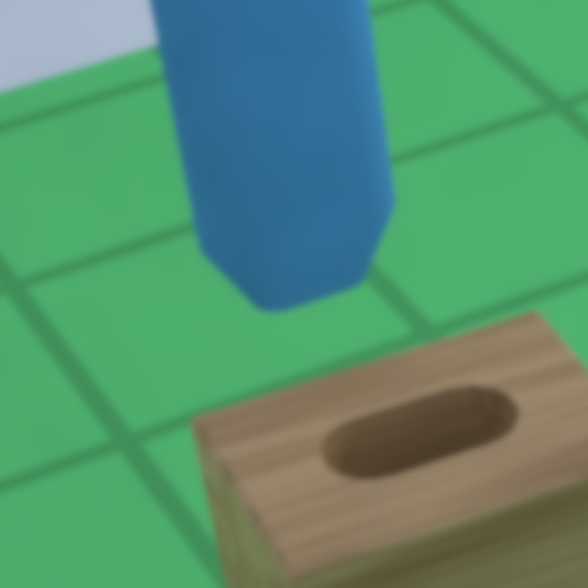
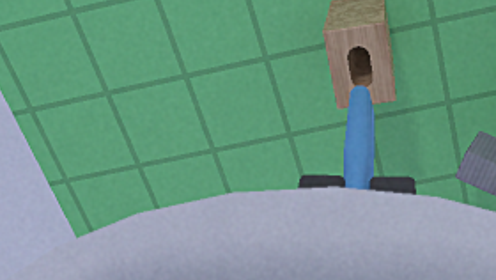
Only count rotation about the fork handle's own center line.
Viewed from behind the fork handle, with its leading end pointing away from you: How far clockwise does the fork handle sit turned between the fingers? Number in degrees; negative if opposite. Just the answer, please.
-13

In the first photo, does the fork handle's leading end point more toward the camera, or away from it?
away

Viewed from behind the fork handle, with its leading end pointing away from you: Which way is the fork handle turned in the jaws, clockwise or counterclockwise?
counterclockwise

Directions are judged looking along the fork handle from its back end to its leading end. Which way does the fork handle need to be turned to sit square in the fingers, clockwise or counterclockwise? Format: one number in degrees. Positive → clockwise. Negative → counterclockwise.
13

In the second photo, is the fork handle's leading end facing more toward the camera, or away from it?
away
